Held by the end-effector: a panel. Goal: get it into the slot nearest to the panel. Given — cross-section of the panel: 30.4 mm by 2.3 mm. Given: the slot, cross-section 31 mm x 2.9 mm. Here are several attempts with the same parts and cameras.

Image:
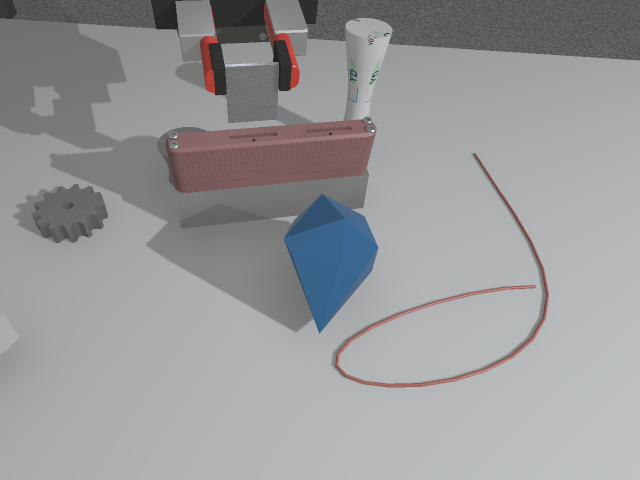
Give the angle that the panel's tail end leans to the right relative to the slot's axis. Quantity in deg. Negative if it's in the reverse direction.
0
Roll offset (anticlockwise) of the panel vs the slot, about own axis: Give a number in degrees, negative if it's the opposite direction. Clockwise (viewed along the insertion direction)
0
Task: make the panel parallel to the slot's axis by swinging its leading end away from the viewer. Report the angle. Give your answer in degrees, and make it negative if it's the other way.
0
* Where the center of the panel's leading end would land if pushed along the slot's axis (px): [253, 135]
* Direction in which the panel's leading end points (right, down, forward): [-0.10, 0.56, 0.82]

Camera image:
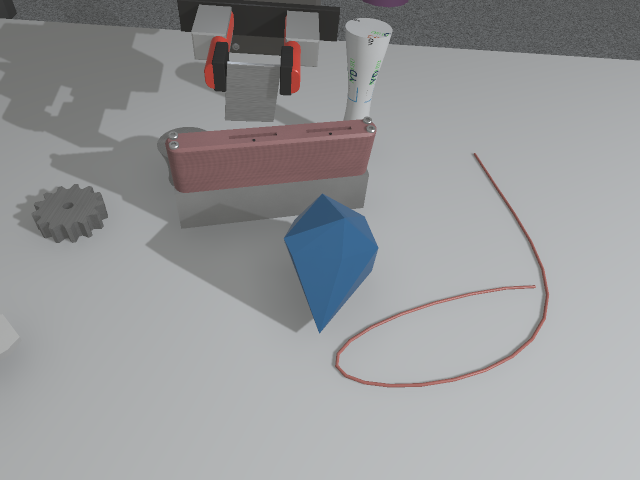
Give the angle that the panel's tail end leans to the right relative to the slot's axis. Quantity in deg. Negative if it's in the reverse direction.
5
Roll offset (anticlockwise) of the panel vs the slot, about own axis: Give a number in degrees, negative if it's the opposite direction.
-3
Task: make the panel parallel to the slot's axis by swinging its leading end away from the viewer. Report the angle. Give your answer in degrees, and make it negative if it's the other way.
1
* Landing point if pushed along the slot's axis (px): [249, 134]
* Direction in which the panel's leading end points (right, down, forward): [-0.18, 0.58, 0.80]

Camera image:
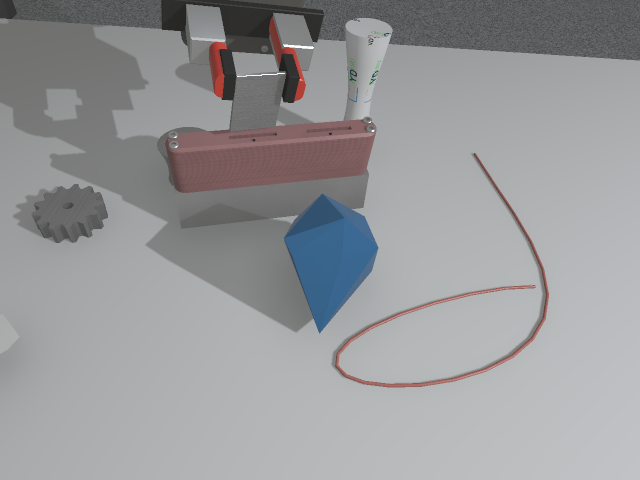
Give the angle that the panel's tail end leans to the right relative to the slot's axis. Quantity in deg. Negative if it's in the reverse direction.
8
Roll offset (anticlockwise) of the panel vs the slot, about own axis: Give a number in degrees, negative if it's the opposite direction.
11
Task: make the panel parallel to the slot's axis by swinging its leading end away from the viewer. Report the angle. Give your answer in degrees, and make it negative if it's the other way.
2
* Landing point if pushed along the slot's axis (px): [252, 135]
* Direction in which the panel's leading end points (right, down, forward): [-0.23, 0.58, 0.78]

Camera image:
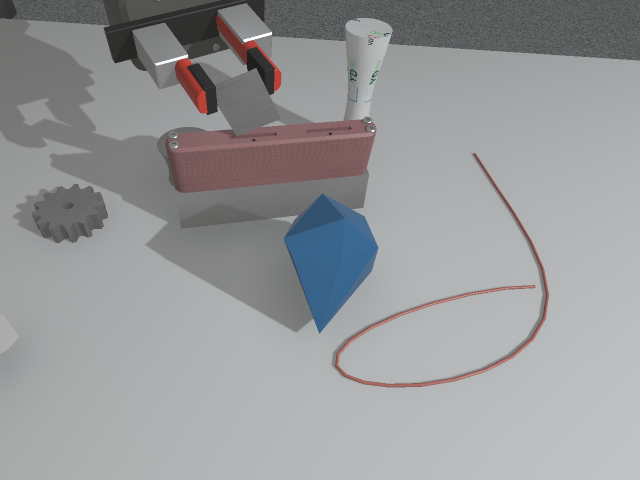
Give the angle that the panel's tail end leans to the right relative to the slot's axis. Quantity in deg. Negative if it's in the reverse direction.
-21
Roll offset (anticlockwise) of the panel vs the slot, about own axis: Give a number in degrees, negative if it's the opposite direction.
1
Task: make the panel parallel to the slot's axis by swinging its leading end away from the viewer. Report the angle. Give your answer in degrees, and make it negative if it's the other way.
-4
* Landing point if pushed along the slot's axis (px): [258, 134]
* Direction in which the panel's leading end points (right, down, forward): [0.26, 0.47, 0.84]

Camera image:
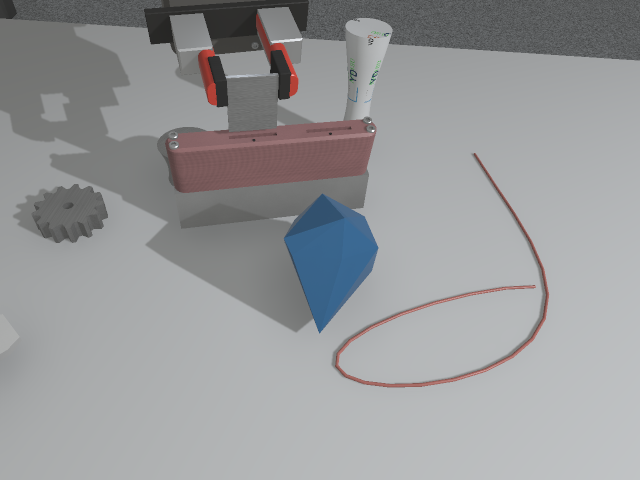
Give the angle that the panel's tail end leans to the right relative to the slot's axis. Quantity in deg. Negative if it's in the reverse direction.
0
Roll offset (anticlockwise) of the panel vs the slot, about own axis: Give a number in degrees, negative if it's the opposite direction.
0
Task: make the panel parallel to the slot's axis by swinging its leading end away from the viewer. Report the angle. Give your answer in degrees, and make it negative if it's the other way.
0
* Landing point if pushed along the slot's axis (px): [252, 135]
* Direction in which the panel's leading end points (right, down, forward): [-0.10, 0.56, 0.82]

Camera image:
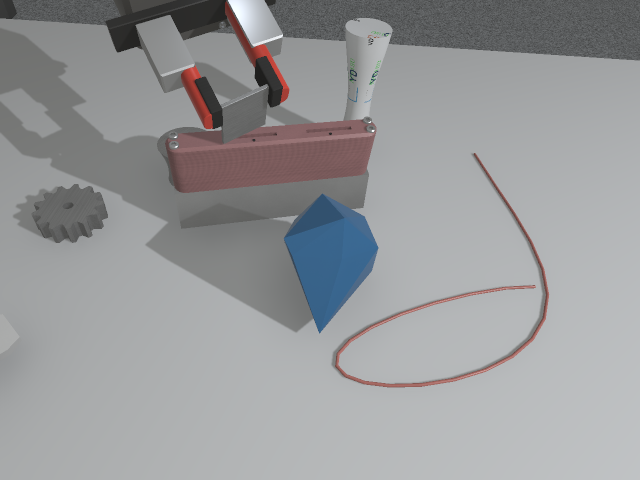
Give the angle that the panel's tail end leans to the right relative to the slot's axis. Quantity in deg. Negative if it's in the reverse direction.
2
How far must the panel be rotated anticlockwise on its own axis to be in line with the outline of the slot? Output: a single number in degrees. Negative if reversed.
-23
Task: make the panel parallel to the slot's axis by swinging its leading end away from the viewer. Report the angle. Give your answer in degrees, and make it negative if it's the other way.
-16
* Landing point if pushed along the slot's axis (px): [244, 136]
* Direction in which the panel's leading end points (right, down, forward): [-0.15, 0.31, 0.94]

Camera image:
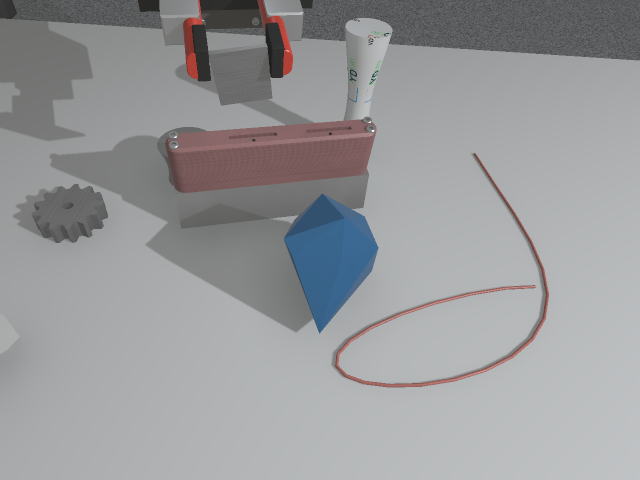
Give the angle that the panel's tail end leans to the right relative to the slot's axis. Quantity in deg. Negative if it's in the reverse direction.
-5
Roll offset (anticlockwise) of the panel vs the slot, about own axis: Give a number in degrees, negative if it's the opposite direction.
-1
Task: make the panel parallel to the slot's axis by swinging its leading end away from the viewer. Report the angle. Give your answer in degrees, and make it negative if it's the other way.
-11
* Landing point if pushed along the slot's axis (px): [247, 141]
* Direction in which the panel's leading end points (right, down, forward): [-0.02, 0.39, 0.92]

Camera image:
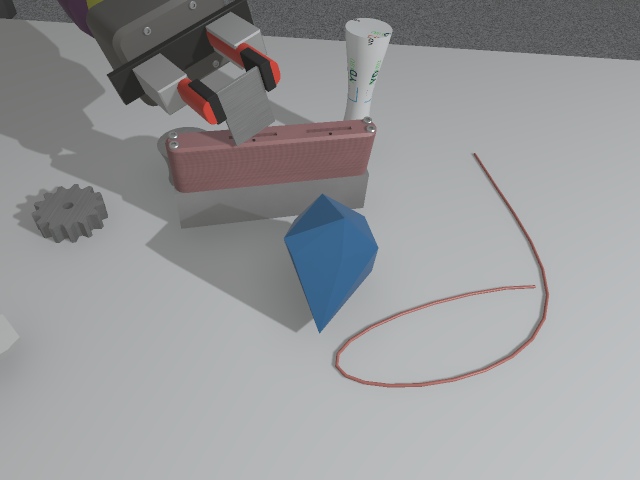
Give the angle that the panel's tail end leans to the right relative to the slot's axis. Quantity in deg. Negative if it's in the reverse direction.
-15
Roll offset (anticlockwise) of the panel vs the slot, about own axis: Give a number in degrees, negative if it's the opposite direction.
27
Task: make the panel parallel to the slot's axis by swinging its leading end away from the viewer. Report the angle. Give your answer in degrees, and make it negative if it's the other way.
3
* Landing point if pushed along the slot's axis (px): [255, 137]
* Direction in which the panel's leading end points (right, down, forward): [0.17, 0.58, 0.80]
